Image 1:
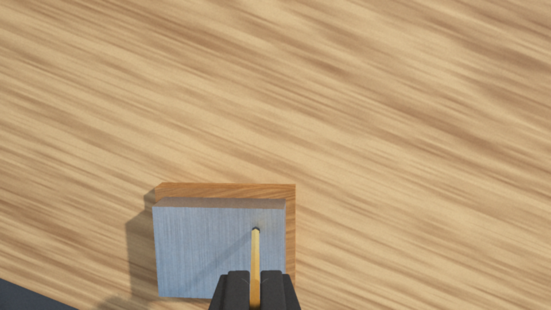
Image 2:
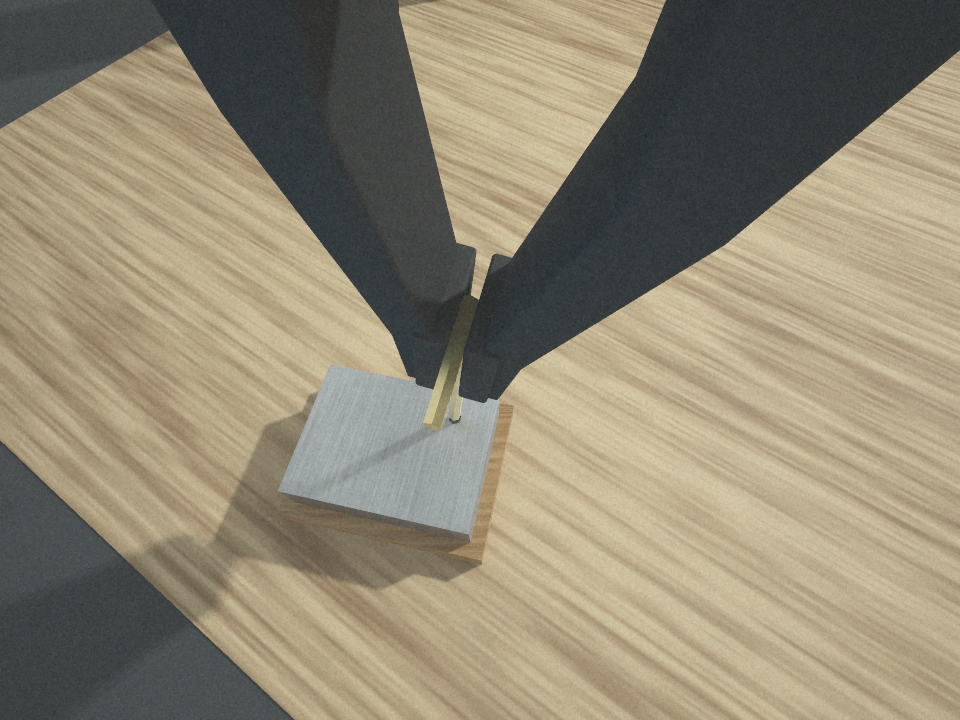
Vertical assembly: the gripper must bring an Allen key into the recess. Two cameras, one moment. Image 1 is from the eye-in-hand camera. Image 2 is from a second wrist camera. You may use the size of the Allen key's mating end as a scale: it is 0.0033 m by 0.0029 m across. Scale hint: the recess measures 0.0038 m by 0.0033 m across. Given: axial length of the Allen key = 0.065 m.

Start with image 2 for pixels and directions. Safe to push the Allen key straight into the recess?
No. Swing the Allen key's back end 5° left and 7° to the far side, pivoting on its tip. Then push it straight in.
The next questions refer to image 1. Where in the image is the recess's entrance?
(255, 230)
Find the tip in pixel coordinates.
(255, 232)
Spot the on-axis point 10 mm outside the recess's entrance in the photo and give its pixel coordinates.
(252, 241)
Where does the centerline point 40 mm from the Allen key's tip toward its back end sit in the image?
(254, 295)
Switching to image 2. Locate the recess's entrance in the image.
(454, 418)
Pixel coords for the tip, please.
(454, 415)
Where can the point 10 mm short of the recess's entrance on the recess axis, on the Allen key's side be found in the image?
(452, 404)
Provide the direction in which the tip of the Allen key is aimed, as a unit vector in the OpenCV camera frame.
[-0.09, 0.38, 0.92]
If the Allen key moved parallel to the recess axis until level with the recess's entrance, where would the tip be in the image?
(455, 418)
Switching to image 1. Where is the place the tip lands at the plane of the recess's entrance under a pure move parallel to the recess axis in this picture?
(255, 230)
